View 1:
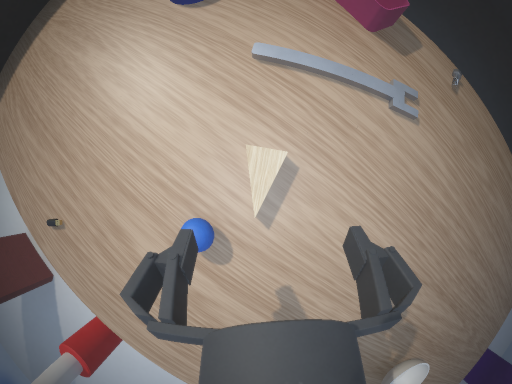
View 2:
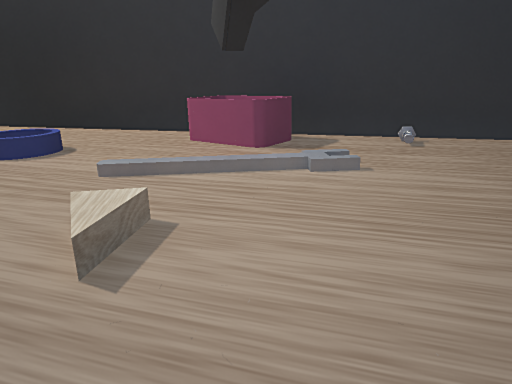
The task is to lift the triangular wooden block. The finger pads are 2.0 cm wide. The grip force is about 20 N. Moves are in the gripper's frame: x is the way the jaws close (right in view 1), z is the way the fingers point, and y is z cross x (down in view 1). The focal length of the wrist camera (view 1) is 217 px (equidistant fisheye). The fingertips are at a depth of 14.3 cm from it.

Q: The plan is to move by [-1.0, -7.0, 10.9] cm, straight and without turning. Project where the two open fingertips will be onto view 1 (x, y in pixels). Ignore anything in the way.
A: [201, 101] and [310, 99]

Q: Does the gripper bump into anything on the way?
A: No.

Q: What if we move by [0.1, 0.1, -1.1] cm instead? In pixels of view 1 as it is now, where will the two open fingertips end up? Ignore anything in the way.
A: [195, 252] and [351, 249]

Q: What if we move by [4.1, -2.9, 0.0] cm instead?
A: [255, 206] and [406, 202]

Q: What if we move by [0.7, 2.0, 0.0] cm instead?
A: [210, 257] and [347, 253]

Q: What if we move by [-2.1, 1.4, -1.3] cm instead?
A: [169, 264] and [317, 265]

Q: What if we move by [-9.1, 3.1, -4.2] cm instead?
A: [93, 294] and [216, 315]

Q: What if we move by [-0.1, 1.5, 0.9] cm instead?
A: [201, 243] and [336, 241]

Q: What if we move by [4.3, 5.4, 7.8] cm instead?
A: [258, 220] and [347, 218]

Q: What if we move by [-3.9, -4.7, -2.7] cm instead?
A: [101, 212] and [309, 213]
